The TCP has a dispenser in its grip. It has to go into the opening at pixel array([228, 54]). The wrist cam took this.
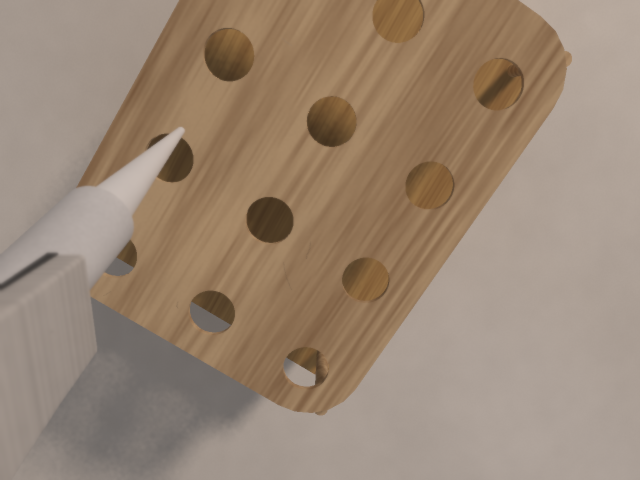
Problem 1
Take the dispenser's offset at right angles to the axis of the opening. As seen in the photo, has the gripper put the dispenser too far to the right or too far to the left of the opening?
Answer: It has put it too far to the left.
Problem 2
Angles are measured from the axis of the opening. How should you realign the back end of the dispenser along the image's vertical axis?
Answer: Tilt it up
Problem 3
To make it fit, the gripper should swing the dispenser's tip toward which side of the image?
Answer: Left
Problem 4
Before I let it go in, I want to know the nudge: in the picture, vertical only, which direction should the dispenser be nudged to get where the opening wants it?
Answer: Up
